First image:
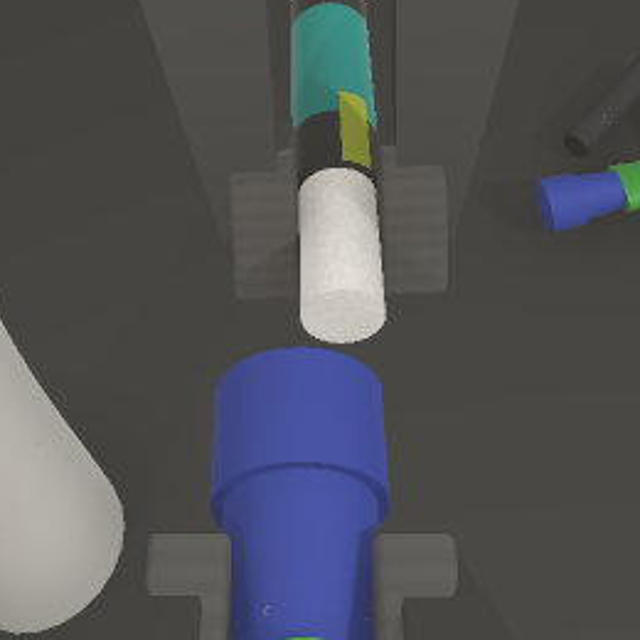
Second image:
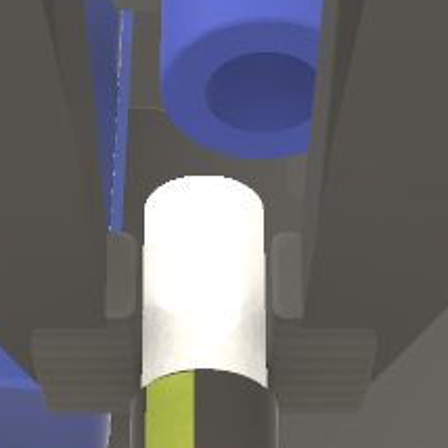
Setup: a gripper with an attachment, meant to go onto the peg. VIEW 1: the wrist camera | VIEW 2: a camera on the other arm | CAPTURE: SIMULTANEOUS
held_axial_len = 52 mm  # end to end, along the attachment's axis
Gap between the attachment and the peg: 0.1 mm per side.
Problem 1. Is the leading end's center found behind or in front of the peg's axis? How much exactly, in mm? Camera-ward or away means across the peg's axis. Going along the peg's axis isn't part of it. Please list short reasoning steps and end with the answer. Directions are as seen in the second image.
The second image: leading end at (264, 93), peg at (204, 211)
The first image: leading end at (298, 393), peg at (343, 316)
Let g be the gap along the axis, d the offset away from the second image's camera, and s the offset to the right in the second image
s ≈ 5.7 mm
In the second image it looks 10.8 mm out along the axis: 0.81 g - 0.58 d + 0.01 s = 10.8
In the first image it looks 8.2 mm out along the axis: 0.81 g + 0.59 d - 0.02 s = 8.2
Solving: g = 11.8 mm, d = -2.1 mm
Final answer: In front, 2.1 mm
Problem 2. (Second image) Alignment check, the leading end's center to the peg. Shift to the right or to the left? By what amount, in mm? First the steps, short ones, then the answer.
Leading end at (264, 93), peg at (204, 211)
Gap along the axis ≈ 11.8 mm
Pushed straight on, it lands at (266, 197)
Its miss has a component of 63.1 px to the right
Scale that way ≈ 11.03 px/mm
Offset = 63.1 / 11.03 = 5.7 mm
Final answer: Left, 5.7 mm
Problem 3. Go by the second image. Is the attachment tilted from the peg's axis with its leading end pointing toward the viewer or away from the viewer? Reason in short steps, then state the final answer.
Leading end at (264, 93)
10 mm back along its center line: (262, 13)
If it were straight, that would be at (263, 10)
The difference has a component of 3.0 px away from the viewer
At about 7.18 px/mm, that's 3.0 / 7.18 = 0.4 mm
Its back end leans asin(0.4 / 10) = 2° that way, so its leading end points toward the viewer
Final answer: Toward
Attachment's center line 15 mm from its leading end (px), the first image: (300, 525)
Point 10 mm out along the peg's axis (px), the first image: (346, 388)
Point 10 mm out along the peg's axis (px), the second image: (203, 123)
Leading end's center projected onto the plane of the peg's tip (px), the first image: (297, 307)
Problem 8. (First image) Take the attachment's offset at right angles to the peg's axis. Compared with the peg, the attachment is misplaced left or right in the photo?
Left
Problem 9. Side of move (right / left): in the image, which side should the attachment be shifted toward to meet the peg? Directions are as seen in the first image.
Right
